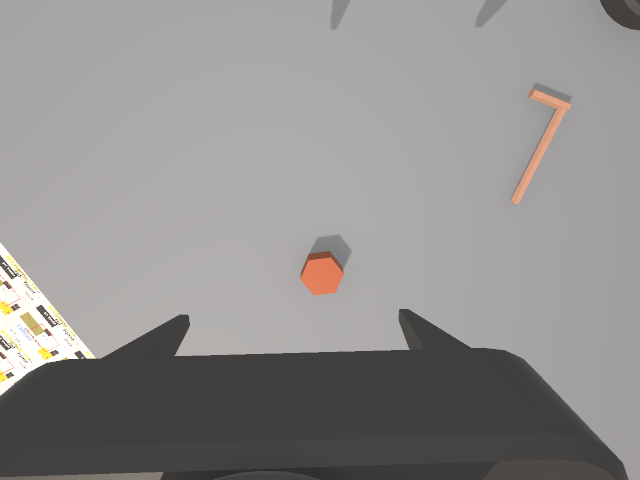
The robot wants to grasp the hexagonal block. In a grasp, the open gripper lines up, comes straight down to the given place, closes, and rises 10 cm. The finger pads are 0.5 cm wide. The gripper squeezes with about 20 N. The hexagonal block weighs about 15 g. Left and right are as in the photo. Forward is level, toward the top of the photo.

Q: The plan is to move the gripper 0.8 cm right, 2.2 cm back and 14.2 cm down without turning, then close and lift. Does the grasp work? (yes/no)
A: no

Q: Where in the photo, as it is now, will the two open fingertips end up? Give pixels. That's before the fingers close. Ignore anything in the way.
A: (259, 256) and (366, 254)

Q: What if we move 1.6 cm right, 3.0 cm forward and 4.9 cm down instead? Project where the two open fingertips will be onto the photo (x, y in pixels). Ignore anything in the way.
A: (244, 225) and (410, 221)

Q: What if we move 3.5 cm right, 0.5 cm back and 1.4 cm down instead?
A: (273, 314) and (463, 309)

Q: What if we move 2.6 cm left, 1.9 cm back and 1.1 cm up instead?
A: (123, 374) and (342, 368)

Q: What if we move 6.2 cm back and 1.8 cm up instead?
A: (190, 465) and (399, 458)

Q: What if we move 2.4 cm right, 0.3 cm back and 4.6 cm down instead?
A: (260, 282) and (420, 278)

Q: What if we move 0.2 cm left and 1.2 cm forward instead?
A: (182, 295) and (396, 290)

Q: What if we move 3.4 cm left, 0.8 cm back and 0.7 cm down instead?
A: (123, 327) and (322, 322)

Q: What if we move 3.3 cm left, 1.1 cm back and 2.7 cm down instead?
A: (146, 312) and (322, 307)
